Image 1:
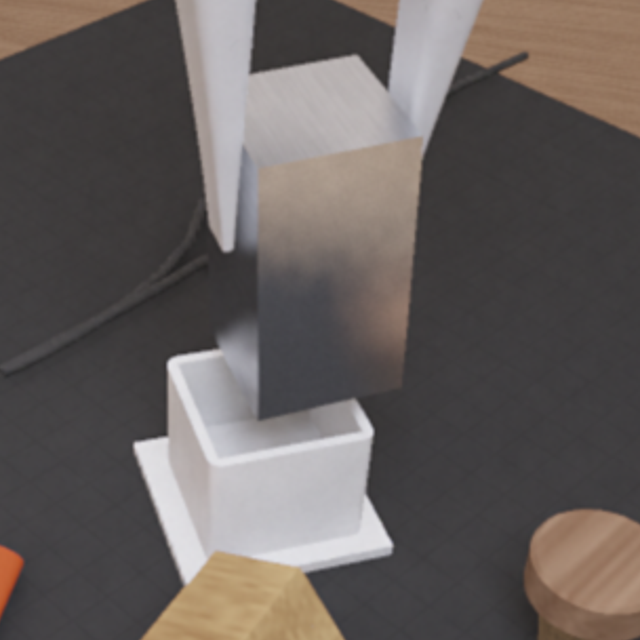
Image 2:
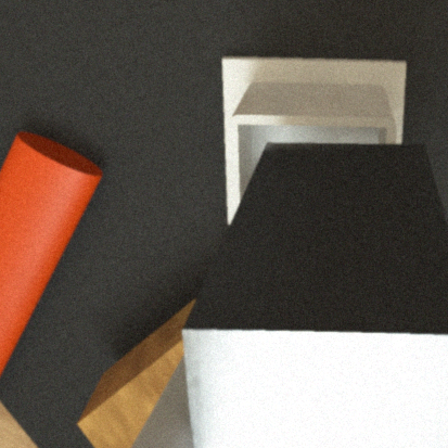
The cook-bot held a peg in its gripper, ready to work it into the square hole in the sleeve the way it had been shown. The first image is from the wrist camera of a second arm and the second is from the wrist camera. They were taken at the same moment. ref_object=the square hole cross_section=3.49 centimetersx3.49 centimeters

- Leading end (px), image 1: (303, 357)
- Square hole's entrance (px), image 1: (267, 396)
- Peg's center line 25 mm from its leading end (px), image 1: (305, 271)
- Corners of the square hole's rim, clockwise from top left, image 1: (176, 363), (312, 340), (363, 432), (218, 459)
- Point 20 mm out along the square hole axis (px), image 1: (271, 330)
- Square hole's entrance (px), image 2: (311, 194)
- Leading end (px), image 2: (345, 215)
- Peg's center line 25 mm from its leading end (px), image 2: (341, 274)
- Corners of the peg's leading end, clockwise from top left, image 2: (266, 142), (425, 144), (418, 282), (272, 280)
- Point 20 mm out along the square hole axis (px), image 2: (307, 233)
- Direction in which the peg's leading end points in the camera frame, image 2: [0.03, -0.31, 0.95]
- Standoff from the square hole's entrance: 10.5 mm
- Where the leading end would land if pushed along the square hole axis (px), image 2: (344, 195)
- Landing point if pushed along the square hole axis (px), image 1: (300, 391)
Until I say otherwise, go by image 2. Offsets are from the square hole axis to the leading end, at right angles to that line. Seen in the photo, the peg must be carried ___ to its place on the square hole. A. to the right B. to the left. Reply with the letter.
B
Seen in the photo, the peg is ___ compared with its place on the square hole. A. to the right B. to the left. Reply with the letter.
A
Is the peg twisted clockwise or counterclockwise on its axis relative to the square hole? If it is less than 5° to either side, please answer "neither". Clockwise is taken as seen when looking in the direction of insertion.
neither
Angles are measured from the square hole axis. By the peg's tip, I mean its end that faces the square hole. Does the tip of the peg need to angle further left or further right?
Further left
